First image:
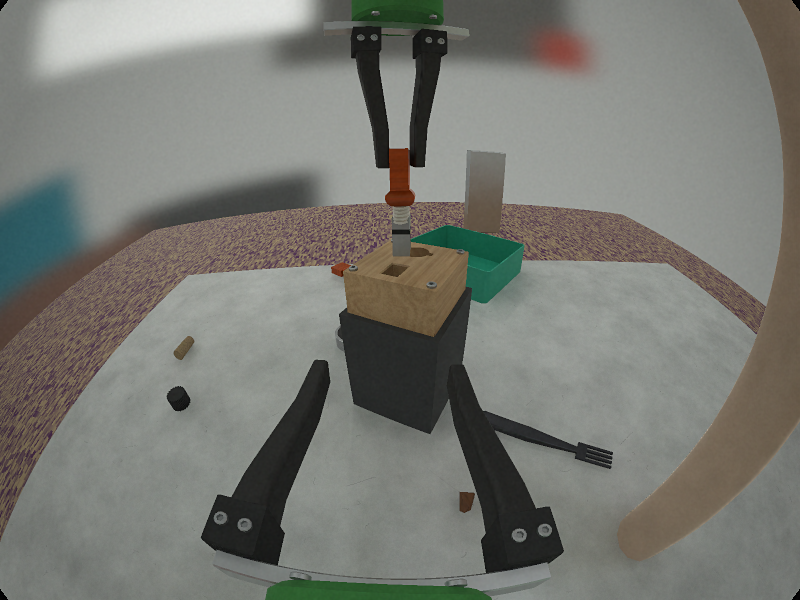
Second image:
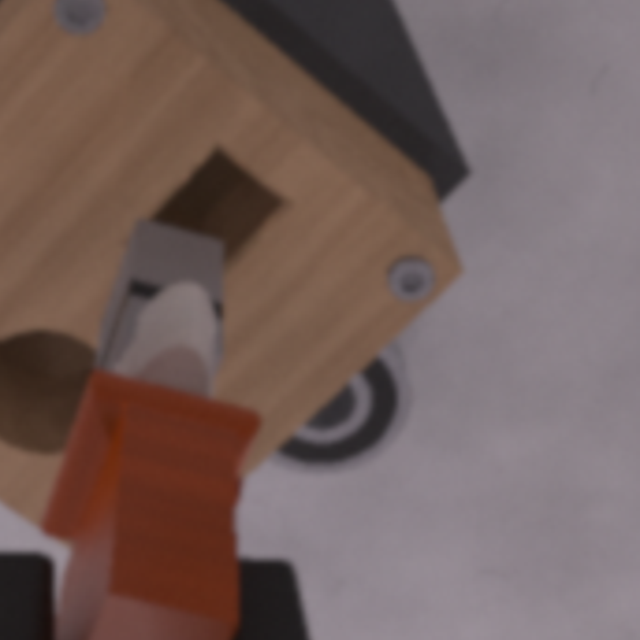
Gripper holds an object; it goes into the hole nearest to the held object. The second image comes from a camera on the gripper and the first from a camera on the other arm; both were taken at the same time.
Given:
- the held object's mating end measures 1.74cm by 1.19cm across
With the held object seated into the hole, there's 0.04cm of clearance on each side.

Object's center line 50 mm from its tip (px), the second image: x=143, y=534
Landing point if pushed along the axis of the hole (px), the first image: x=402, y=266
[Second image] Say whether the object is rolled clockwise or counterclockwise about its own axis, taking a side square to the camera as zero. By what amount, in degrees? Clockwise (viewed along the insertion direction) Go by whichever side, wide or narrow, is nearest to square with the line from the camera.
Clockwise, 13.6°
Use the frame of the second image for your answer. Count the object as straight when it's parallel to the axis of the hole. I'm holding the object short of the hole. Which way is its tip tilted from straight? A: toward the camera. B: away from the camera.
A
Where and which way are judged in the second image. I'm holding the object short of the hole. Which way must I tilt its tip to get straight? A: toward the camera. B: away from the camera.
B
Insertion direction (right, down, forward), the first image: [0.02, 0.86, 0.51]
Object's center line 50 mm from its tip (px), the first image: x=400, y=182
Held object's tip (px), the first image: x=402, y=253
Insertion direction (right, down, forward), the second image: [0.00, -0.43, 0.90]
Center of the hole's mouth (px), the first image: x=394, y=269
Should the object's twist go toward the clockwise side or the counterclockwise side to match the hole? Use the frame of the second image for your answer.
clockwise
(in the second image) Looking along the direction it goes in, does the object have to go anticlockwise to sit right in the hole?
No
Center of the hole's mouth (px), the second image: x=208, y=222
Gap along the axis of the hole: 10.5 mm
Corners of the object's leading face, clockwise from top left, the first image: x=395, y=250, x=410, y=250, x=409, y=256, x=393, y=256
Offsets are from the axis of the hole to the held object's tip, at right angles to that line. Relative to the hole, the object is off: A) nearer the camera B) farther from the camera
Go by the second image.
B
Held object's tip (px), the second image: x=161, y=279
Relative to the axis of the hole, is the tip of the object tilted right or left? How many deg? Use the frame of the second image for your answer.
Right, 1.0°
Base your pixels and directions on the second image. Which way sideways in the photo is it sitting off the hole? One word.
left
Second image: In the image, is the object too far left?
Yes
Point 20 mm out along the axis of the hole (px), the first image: x=394, y=243
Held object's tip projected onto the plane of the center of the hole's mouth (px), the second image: x=162, y=245
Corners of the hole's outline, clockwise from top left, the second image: x=216, y=149, x=285, y=205, x=199, y=292, x=131, y=240
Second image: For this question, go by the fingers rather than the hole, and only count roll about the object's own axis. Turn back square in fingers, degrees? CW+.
-15.5°
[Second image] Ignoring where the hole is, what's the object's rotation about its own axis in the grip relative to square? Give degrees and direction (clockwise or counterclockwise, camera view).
15.5° clockwise
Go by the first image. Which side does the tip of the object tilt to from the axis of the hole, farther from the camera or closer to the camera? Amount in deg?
Closer, 6.1°
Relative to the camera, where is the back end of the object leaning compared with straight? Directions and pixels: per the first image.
Away from the camera
